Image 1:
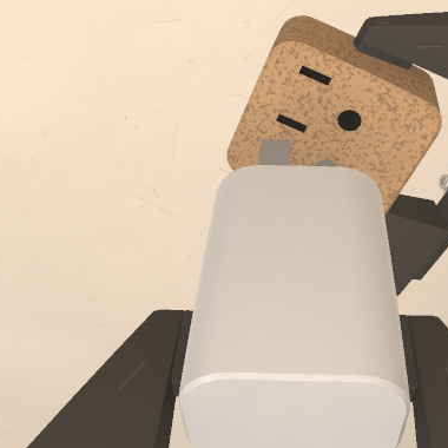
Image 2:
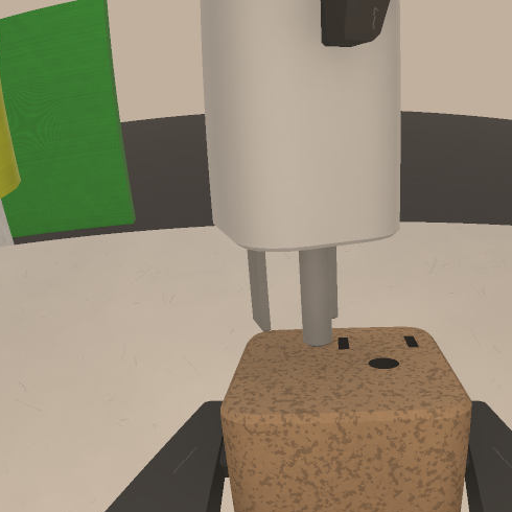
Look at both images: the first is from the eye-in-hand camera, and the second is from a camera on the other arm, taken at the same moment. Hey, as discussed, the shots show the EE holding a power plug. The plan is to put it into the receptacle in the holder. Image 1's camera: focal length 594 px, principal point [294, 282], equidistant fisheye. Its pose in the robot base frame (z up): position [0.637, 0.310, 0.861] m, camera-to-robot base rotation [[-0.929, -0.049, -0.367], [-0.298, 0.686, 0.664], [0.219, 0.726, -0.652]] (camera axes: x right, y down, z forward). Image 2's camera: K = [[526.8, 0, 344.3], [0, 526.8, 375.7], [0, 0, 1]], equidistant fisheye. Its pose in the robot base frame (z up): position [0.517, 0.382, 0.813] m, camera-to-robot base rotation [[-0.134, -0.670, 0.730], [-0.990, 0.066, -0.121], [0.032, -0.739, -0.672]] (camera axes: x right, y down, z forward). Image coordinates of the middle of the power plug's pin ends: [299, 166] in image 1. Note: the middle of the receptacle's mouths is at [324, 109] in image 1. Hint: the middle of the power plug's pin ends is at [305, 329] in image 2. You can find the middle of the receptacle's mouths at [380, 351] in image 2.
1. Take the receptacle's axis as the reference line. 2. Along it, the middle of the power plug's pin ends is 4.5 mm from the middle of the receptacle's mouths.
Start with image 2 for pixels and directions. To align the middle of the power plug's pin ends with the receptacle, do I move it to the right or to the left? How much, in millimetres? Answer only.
13 mm right
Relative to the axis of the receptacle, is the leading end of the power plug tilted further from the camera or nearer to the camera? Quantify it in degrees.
6 deg further
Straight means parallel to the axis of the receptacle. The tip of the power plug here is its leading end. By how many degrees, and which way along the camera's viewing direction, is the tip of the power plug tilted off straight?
6° away from the camera
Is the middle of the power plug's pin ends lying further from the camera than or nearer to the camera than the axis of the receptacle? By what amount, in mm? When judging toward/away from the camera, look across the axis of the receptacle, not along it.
1 mm nearer
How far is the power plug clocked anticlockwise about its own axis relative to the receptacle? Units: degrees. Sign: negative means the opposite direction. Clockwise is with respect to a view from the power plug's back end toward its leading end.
+22
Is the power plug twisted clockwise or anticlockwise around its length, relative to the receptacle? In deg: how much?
22 deg anticlockwise
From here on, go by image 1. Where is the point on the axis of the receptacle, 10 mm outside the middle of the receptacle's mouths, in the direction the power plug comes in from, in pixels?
[321, 130]
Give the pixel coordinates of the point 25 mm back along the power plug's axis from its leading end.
[297, 239]
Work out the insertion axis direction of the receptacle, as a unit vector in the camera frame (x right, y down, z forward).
[0.12, -0.66, 0.74]
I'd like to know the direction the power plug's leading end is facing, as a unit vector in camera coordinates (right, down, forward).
[0.02, -0.70, 0.71]
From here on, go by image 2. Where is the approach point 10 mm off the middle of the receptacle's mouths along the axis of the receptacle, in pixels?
[380, 296]
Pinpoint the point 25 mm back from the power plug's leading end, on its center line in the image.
[298, 185]
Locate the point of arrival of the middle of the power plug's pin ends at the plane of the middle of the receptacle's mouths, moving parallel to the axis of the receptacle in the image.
[306, 354]
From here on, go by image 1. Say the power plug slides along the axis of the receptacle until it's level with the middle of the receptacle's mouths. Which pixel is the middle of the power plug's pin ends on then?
[301, 156]
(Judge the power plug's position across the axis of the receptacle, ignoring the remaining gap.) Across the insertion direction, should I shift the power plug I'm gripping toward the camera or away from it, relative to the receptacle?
I should shift it toward the camera.
